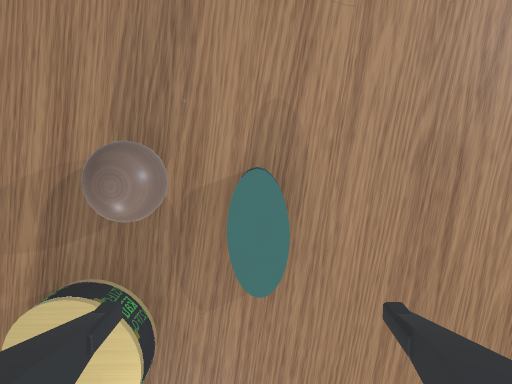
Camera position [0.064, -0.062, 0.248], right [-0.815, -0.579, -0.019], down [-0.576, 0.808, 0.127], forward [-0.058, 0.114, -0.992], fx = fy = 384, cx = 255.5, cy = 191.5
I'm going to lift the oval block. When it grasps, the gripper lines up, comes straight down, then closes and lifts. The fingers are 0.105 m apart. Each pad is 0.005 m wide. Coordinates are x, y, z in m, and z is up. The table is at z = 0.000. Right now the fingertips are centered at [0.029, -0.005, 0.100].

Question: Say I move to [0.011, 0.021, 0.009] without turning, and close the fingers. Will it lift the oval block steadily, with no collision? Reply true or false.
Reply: false
